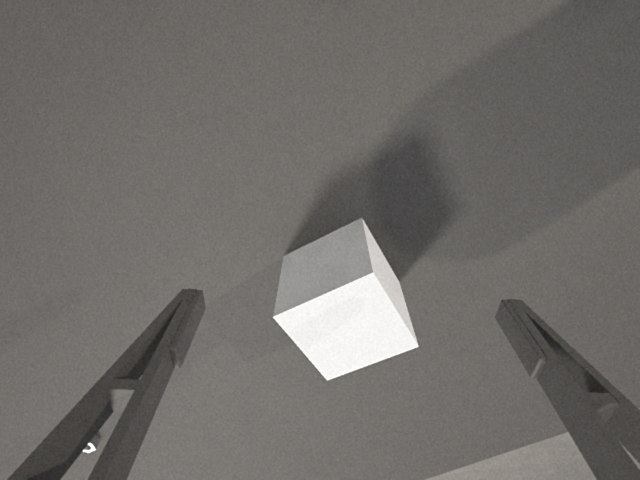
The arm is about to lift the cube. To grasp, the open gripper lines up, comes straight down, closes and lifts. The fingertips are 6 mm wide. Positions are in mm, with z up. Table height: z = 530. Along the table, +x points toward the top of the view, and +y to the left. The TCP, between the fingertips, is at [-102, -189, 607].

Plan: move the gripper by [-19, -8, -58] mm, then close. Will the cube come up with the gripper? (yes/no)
no

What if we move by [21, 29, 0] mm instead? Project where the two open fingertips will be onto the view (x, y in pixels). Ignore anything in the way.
[65, 229] and [396, 241]

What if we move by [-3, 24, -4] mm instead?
[124, 298] and [403, 307]
